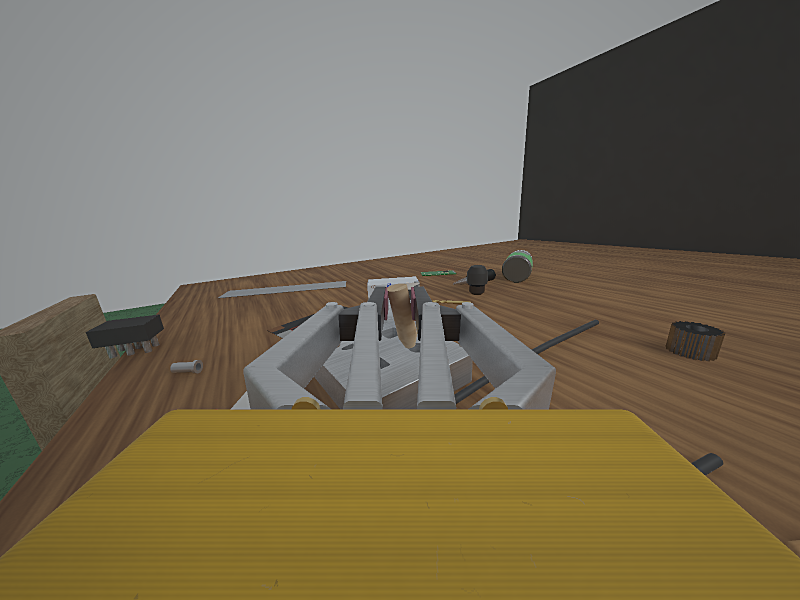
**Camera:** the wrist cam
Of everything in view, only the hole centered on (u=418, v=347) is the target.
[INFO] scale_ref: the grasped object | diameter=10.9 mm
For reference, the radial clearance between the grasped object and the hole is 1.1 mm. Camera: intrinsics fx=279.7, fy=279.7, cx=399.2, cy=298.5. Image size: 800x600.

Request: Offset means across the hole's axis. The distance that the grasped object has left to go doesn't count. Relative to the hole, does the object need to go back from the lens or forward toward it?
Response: Back from the lens, 14.8 mm.

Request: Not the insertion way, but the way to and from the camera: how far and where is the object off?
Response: 14.8 mm too close to the camera

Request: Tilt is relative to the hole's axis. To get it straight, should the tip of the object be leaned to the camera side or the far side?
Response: Lean it 5° to the camera side.

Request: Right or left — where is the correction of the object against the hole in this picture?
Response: Right

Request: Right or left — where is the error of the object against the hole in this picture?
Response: Left

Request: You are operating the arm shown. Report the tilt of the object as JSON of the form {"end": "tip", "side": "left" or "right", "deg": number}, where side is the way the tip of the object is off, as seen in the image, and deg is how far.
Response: {"end": "tip", "side": "right", "deg": 9}

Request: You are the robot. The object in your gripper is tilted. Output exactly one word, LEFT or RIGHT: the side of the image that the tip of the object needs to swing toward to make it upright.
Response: LEFT
